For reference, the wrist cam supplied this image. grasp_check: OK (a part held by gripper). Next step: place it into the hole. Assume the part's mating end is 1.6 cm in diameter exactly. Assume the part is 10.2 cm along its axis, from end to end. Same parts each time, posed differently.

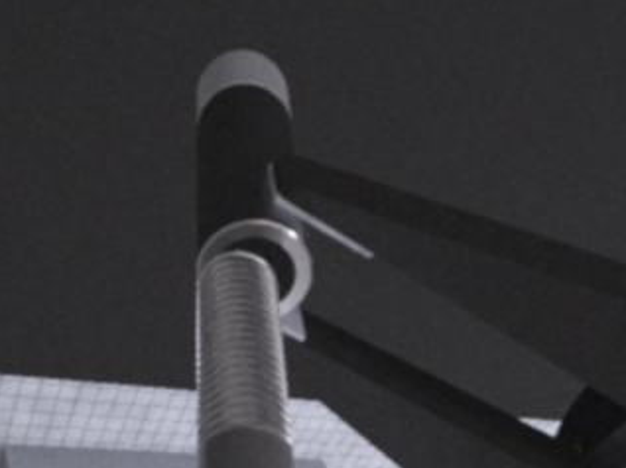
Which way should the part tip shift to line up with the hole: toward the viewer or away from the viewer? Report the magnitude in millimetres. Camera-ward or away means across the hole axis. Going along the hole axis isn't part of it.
2.0 mm toward

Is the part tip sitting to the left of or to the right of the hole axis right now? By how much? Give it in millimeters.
3.5 mm left

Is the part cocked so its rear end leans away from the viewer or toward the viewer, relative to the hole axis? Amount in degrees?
0 degrees

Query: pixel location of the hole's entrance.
[254, 275]

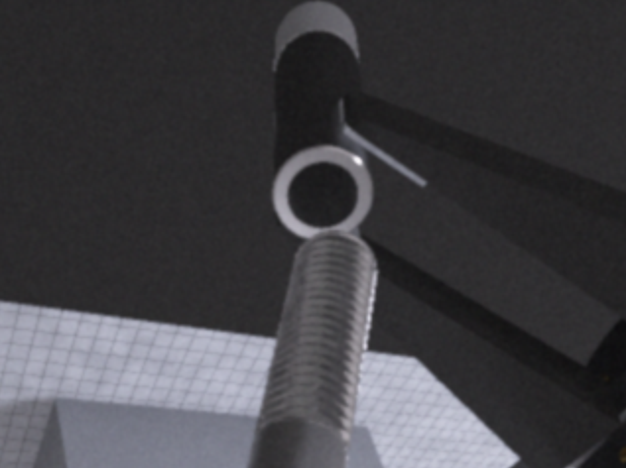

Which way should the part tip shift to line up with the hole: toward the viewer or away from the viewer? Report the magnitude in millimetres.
8.6 mm away

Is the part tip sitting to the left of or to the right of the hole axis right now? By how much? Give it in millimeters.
2.1 mm right

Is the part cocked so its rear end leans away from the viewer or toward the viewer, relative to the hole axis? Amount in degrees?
1 degree away

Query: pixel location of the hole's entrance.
[322, 196]

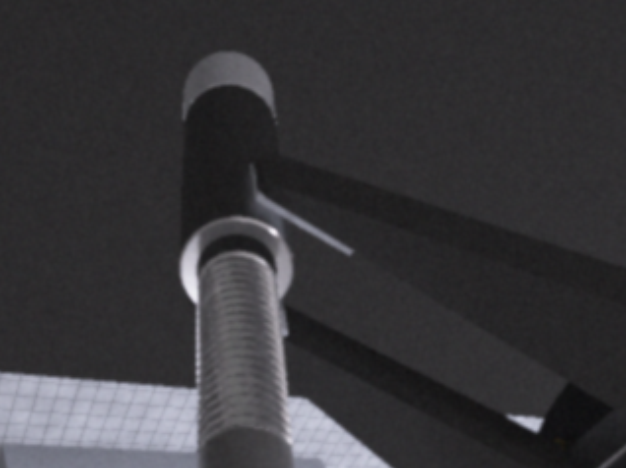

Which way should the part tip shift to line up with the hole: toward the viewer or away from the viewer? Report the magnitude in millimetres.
0.0 mm

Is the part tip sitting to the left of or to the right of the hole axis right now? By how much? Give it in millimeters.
0.0 mm

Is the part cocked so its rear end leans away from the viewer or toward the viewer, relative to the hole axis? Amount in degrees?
0 degrees

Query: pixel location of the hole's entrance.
[236, 271]

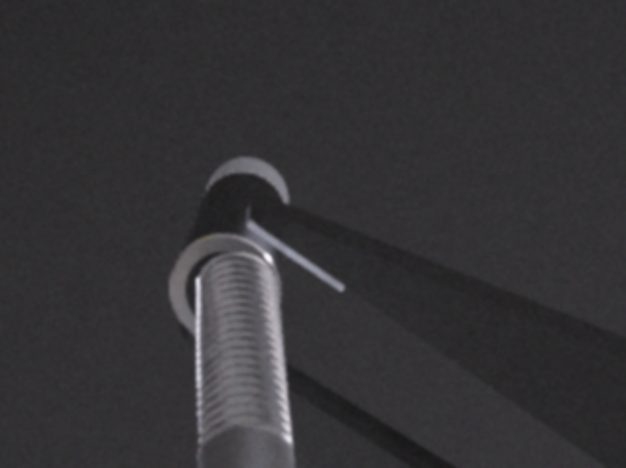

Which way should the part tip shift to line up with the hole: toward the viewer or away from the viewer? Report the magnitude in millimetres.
3.3 mm away

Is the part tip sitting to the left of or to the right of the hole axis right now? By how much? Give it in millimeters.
2.1 mm right

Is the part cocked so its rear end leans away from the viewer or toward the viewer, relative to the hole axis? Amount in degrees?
14 degrees away

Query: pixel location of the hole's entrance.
[224, 292]

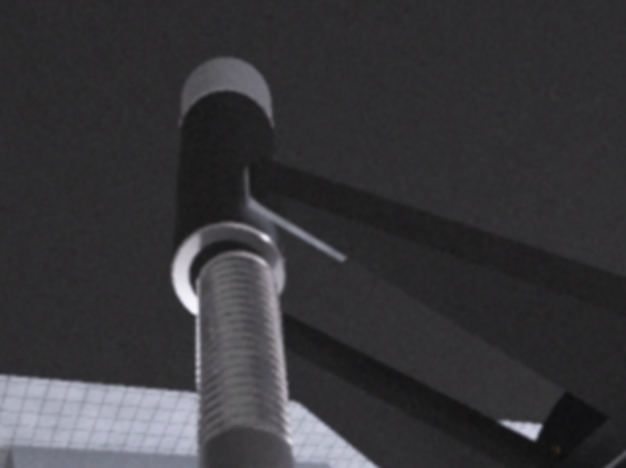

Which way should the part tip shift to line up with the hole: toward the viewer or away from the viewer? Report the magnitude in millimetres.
0.8 mm away

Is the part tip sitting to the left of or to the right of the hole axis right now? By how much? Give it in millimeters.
1.7 mm right

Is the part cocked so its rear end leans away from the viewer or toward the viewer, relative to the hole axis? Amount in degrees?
0 degrees

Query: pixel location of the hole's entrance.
[228, 277]

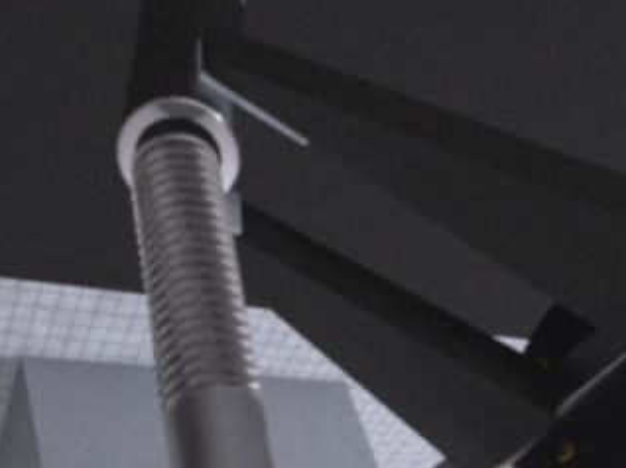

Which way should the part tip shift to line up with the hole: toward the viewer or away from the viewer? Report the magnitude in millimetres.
5.6 mm away

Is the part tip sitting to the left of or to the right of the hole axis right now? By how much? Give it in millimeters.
0.5 mm left

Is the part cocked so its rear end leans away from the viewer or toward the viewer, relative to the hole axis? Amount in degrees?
11 degrees away

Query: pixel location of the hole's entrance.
[178, 159]

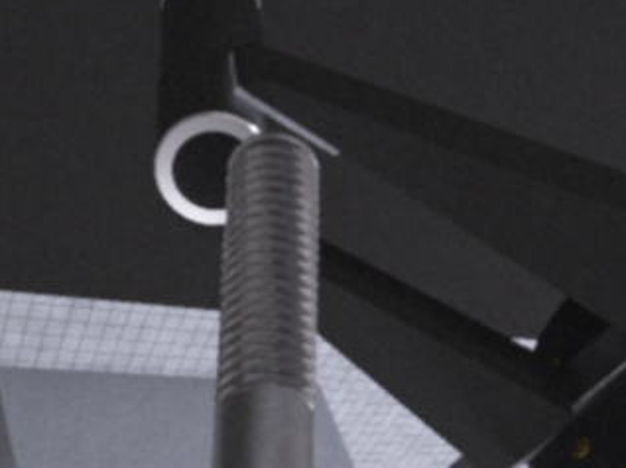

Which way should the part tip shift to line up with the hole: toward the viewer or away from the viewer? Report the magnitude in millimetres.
7.8 mm away

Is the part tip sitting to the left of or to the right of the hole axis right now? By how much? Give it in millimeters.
10.7 mm right

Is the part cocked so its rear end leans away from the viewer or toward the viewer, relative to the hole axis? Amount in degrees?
13 degrees away

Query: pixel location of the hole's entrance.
[214, 172]
